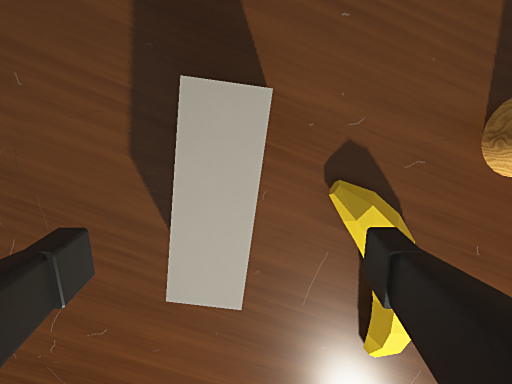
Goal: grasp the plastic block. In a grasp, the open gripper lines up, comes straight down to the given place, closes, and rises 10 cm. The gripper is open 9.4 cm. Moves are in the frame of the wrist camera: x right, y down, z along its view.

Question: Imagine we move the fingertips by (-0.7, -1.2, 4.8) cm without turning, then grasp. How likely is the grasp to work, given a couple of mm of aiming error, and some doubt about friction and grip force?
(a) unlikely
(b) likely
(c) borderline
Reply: c

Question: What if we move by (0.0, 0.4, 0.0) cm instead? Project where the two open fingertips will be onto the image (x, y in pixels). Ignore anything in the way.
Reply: (92, 264) and (363, 263)

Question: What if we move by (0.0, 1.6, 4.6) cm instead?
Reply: (141, 265) and (331, 265)

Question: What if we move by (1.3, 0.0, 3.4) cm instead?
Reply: (159, 237) and (365, 237)

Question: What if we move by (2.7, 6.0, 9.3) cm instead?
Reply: (209, 318) and (355, 318)

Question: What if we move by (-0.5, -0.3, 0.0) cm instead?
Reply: (76, 243) and (348, 242)

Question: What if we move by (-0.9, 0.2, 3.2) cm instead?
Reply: (108, 242) and (318, 241)

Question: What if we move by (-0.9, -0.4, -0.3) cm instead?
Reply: (60, 242) and (340, 241)
